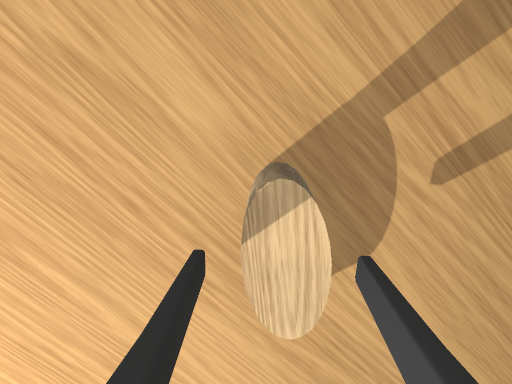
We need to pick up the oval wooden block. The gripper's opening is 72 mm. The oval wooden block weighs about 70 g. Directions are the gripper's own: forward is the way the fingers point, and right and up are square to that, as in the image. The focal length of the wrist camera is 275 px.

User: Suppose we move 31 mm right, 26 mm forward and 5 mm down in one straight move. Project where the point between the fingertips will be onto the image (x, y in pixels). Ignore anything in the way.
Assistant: [332, 248]

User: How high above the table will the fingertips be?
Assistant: 16 mm

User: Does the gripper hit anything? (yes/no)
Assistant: yes
